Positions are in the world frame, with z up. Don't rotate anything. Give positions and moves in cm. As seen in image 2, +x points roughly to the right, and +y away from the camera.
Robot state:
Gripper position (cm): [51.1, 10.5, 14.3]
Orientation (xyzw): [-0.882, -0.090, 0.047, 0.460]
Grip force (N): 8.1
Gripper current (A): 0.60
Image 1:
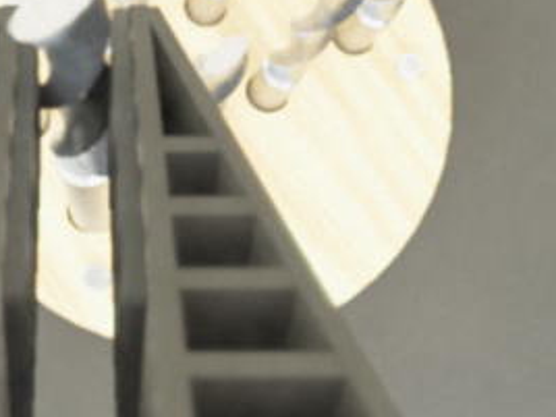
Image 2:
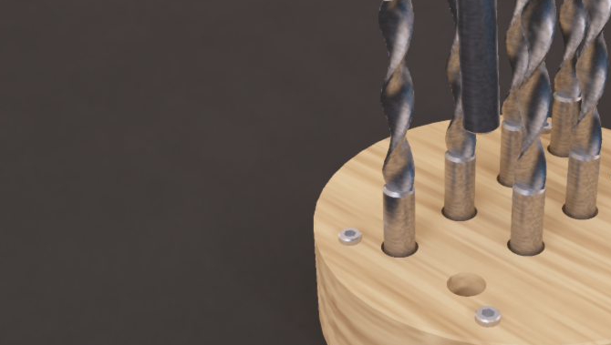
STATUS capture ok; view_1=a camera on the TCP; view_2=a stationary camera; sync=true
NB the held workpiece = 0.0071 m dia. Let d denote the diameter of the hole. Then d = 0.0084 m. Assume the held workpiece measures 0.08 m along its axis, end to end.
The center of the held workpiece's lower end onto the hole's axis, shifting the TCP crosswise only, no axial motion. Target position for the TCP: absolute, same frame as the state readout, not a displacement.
[50.9, 11.1, 14.3]
